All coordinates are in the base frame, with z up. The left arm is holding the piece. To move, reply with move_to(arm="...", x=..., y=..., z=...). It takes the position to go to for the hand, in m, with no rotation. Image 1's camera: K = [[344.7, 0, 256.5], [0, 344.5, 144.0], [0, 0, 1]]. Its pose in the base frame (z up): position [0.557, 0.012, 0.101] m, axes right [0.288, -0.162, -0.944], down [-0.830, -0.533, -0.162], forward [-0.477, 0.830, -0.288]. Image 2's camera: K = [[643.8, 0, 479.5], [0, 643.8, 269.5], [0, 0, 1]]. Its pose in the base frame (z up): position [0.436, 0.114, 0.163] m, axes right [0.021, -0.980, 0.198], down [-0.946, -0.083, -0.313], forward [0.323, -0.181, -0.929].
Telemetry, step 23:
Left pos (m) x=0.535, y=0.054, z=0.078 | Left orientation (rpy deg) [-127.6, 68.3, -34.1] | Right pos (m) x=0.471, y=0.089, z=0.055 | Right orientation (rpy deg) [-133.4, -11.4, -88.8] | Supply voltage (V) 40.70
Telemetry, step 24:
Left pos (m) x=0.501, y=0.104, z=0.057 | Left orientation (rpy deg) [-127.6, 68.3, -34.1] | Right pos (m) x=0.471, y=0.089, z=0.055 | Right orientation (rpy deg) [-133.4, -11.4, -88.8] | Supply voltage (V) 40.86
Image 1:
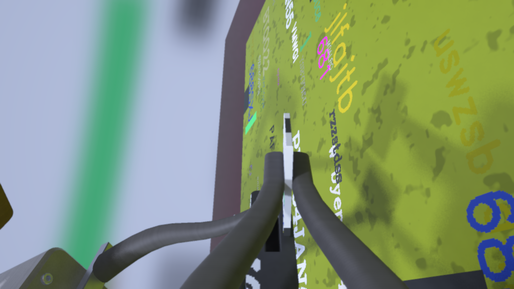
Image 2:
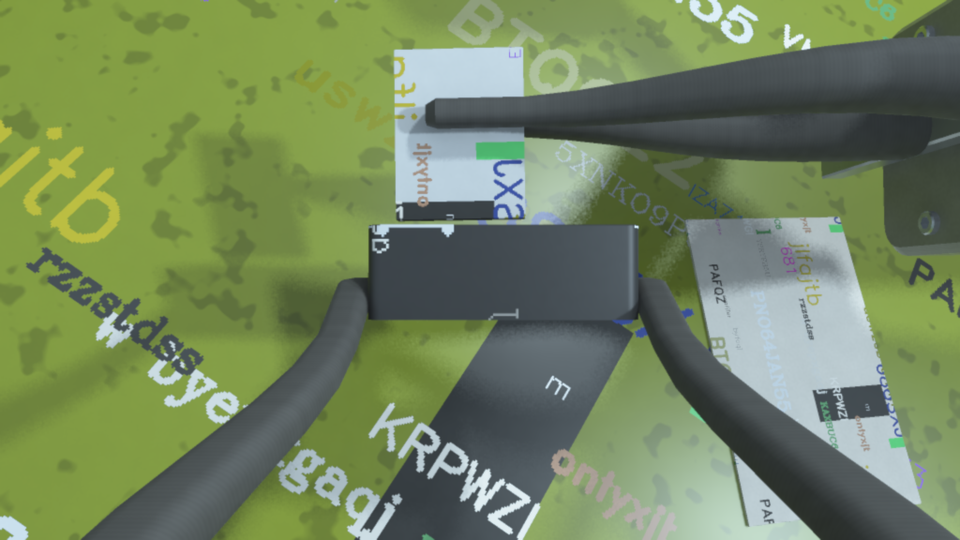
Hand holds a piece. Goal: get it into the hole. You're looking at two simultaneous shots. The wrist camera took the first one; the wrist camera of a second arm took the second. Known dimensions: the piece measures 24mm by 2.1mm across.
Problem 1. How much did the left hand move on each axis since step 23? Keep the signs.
x=-0.034, y=0.050, z=-0.021
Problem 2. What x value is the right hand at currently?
0.471
